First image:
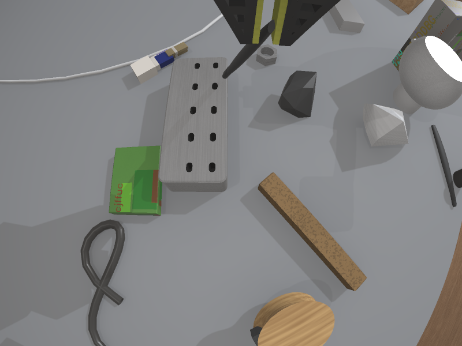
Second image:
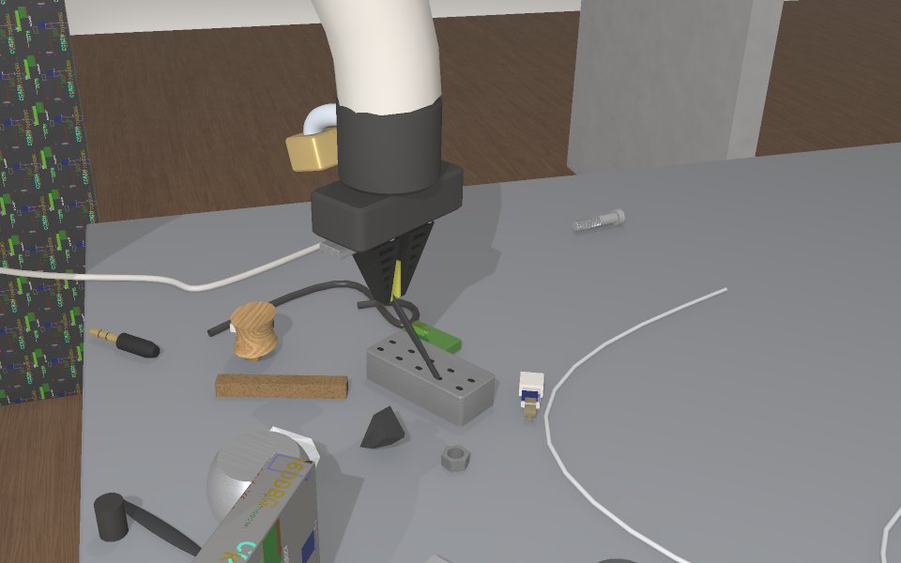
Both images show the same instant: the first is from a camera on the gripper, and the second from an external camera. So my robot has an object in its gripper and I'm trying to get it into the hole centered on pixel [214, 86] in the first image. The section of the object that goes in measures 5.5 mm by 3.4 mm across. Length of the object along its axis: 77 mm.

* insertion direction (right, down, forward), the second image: [-0.03, 0.88, 0.47]
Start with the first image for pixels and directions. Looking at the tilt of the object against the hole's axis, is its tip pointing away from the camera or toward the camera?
away
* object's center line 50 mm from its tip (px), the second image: (403,318)
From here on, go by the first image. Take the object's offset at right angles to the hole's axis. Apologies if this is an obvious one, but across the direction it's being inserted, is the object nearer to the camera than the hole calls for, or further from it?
further
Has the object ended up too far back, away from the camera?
Yes
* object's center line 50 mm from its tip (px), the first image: (248,49)
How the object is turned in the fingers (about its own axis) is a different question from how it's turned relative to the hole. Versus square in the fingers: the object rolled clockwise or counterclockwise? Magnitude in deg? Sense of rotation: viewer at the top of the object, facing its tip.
Unclear from this view: somewhere between 48 degrees clockwise and 14 degrees clockwise. A closer look or another angle would help.
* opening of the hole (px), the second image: (438,378)
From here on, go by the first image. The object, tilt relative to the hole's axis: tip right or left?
left
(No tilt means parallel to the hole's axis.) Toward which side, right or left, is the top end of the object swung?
right
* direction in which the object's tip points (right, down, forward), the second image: [0.45, 0.83, 0.34]
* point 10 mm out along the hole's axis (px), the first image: (213,76)
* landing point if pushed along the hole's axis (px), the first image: (224,80)
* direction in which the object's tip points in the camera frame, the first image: [-0.24, -0.14, 0.96]
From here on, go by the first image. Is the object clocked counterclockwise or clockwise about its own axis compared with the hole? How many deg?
Can't tell exactly from this view: probably between 27 degrees clockwise and 7 degrees counterclockwise. A closer look or another angle would help.
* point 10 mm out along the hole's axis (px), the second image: (439,365)
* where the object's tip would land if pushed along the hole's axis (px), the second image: (437,384)
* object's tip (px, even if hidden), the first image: (224,75)
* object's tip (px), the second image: (438,378)
